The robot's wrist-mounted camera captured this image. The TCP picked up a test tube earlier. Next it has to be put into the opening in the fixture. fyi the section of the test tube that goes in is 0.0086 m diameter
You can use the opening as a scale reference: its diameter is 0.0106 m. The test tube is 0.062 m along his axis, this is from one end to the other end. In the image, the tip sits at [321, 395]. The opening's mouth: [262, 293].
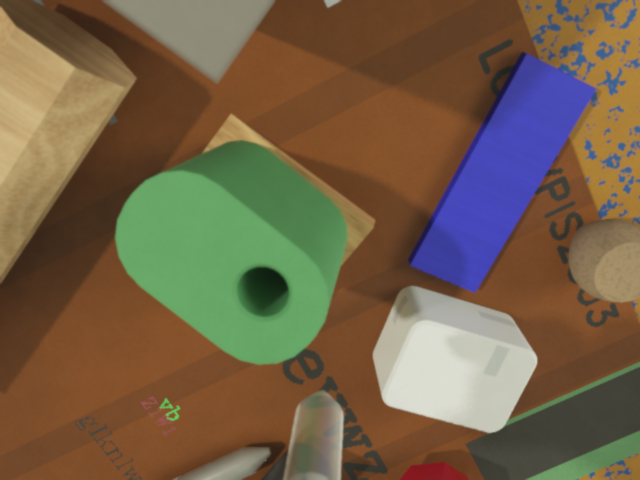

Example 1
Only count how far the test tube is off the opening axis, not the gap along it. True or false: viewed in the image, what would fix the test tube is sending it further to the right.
False
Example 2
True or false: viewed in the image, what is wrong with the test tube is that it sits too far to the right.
True
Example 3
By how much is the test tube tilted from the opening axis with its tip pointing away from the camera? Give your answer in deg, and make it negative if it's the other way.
0
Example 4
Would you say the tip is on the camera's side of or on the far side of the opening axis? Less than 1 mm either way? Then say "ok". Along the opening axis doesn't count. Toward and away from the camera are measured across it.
far side
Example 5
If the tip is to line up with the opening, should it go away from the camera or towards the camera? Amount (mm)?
towards, 12.2 mm
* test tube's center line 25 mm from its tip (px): [312, 474]
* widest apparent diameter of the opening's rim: 54 px
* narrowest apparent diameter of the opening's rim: 50 px
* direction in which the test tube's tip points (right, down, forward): [0.06, -0.27, 0.96]
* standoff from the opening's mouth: 7.4 mm
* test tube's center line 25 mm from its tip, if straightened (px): [304, 471]
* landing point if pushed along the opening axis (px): [325, 378]
